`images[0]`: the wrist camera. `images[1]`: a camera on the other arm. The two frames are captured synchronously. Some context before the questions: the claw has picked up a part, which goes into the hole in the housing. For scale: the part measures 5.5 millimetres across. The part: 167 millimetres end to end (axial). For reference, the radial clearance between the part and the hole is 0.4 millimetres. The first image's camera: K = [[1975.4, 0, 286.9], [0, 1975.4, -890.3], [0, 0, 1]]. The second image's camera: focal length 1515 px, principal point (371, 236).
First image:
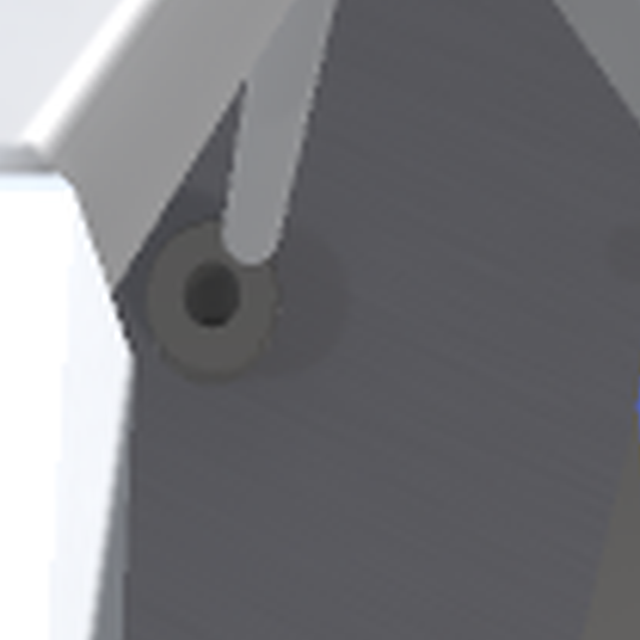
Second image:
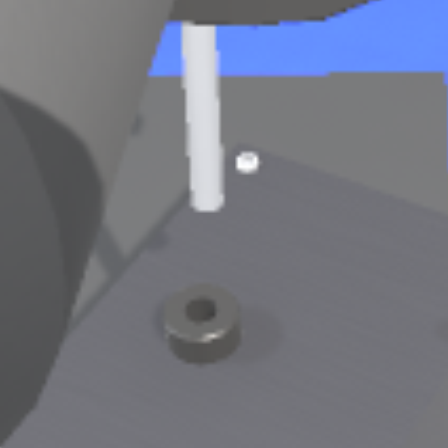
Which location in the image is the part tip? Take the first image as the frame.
(251, 232)
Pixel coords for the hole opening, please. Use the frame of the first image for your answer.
(211, 294)
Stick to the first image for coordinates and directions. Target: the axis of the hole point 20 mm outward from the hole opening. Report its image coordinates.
(209, 253)
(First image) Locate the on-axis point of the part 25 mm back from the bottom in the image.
(266, 156)
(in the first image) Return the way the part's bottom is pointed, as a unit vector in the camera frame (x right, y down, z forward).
[-0.07, 0.68, 0.73]
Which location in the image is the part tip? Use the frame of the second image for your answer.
(207, 201)
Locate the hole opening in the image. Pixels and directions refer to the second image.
(200, 310)
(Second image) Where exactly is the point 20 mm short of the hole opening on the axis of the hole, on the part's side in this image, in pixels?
(189, 235)
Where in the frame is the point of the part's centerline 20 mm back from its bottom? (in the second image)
(202, 112)
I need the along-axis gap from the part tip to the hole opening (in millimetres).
29
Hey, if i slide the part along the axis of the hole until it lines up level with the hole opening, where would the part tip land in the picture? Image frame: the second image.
(222, 311)
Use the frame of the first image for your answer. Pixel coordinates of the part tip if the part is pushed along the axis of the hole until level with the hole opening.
(250, 293)
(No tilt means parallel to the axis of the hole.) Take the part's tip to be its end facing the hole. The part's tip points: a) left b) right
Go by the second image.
a
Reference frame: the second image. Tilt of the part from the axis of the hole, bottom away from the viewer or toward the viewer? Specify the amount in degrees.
1 degree toward
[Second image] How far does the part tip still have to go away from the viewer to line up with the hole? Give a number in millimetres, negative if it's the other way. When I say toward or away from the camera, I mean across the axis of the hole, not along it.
+1
